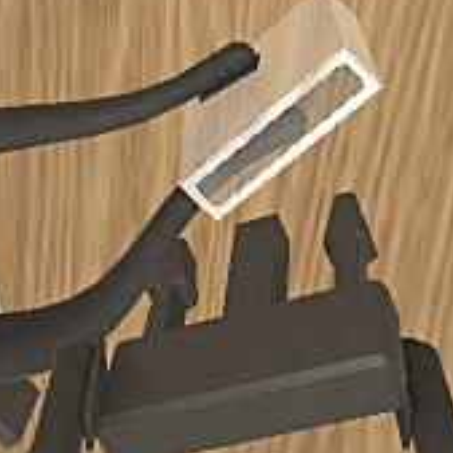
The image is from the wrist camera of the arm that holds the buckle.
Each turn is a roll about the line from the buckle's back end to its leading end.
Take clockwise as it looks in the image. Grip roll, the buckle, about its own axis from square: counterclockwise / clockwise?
counterclockwise

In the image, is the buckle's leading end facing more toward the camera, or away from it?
away

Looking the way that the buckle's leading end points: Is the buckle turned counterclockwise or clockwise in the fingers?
counterclockwise
